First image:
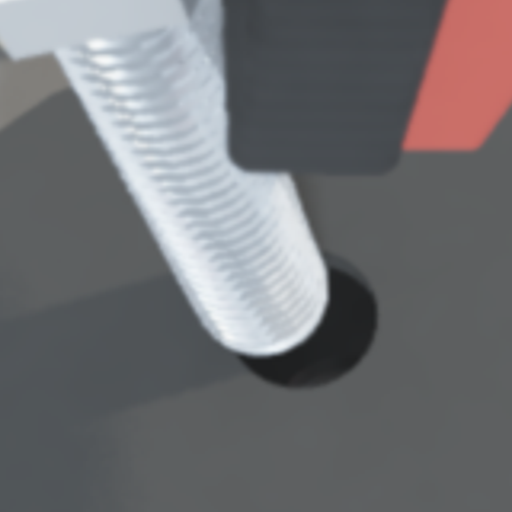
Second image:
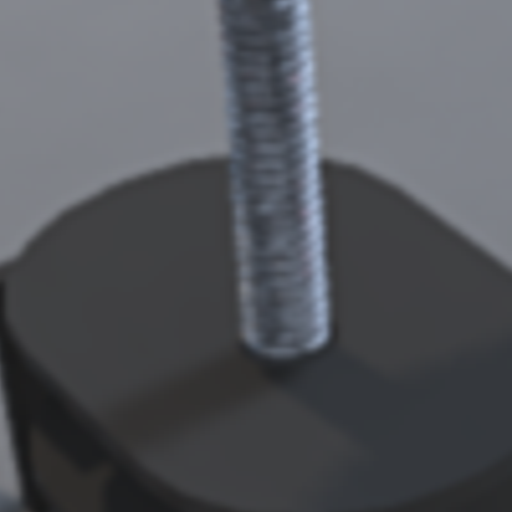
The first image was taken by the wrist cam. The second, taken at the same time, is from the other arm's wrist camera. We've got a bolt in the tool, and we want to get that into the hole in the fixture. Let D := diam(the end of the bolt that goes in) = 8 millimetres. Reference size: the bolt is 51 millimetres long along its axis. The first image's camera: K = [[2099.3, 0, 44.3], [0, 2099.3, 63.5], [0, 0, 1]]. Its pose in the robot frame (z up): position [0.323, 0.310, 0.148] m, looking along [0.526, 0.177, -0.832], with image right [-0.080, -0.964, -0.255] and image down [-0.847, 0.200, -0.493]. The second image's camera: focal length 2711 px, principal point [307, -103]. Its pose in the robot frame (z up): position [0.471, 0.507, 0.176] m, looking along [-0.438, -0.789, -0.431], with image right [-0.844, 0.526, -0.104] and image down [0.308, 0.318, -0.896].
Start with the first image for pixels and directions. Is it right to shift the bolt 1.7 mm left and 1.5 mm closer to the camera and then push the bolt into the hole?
Not yet. That move goes the wrong way. Swing the bolt's top 3° farther from the camera, pivoting on its lower end. Move the bolt 1.7 mm right and 1.5 mm closer to the camera. Then guide it straight in.
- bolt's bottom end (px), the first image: [262, 293]
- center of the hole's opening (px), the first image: [302, 317]
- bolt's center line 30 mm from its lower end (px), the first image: [159, 72]
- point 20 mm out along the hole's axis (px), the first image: [243, 166]
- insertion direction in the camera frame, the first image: [0.26, 0.49, 0.83]
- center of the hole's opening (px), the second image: [287, 337]
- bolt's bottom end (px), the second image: [286, 334]
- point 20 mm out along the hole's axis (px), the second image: [263, 153]
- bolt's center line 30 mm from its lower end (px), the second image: [266, 42]
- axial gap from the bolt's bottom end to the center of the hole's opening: 1.9 mm
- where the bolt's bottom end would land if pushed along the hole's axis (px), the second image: [288, 351]
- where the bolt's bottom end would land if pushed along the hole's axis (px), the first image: [267, 306]
